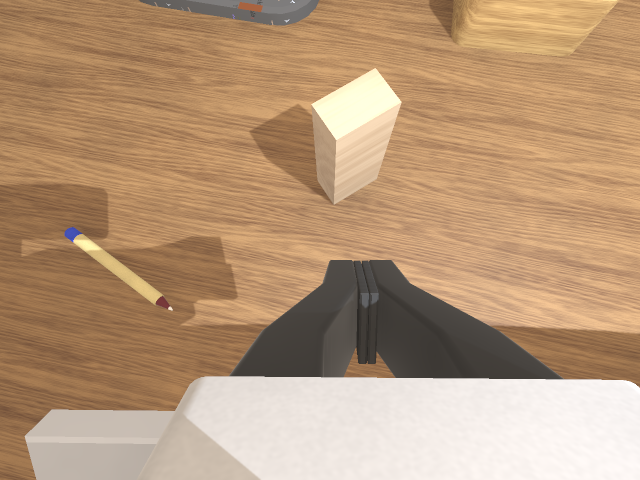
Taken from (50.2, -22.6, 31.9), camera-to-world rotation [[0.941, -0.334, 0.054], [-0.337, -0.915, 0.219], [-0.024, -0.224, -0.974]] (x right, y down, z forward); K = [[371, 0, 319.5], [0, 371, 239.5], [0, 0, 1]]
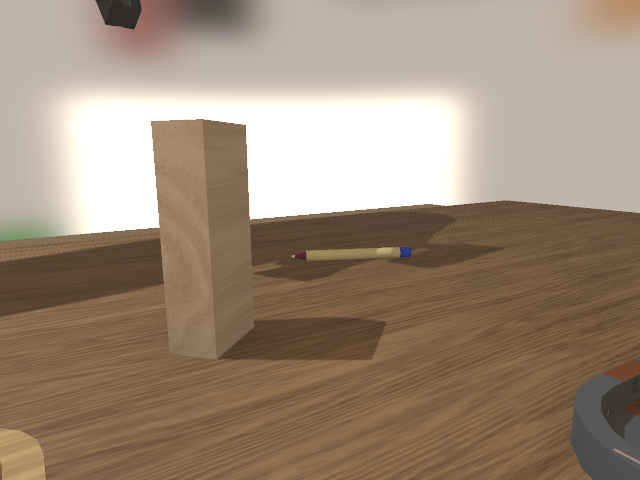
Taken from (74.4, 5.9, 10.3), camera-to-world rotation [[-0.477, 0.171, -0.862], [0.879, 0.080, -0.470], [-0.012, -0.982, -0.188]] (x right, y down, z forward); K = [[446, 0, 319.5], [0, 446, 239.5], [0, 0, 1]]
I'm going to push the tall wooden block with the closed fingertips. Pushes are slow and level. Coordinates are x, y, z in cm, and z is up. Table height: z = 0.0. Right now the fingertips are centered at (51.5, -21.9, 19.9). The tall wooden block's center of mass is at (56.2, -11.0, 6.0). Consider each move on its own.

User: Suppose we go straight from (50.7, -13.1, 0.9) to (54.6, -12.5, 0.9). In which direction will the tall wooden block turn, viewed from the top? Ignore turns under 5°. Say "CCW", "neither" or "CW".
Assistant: CCW

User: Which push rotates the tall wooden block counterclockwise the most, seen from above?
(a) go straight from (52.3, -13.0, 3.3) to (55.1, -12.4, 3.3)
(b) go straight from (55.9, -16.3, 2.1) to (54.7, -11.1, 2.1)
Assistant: (a)

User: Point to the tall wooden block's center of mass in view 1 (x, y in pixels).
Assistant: (350, 149)

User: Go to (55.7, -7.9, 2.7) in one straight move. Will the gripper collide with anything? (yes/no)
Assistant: yes

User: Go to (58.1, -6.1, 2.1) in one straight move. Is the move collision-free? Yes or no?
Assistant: No

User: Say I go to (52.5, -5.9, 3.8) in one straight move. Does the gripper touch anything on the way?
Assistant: Yes.
